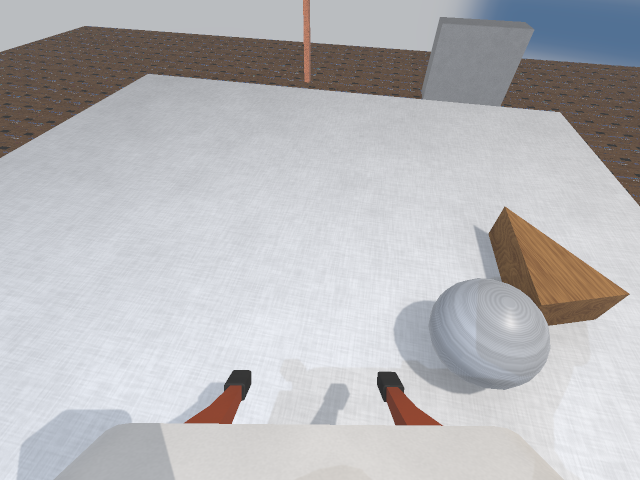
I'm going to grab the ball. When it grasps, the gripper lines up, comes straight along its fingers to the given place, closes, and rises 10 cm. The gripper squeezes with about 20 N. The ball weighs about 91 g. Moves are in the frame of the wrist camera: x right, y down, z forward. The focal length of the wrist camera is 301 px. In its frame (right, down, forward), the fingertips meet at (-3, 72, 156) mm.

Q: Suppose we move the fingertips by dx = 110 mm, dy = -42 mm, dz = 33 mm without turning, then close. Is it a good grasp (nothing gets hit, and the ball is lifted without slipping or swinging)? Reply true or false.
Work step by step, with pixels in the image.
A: Open fingertips: (439, 286) and (542, 287)
Their height above the table: 54 mm
Way in: clear.
The fingers overlap it by 20 mm from their tips.
They meet a corner or a slope.
That's too steep for friction to hold.
Answer: false
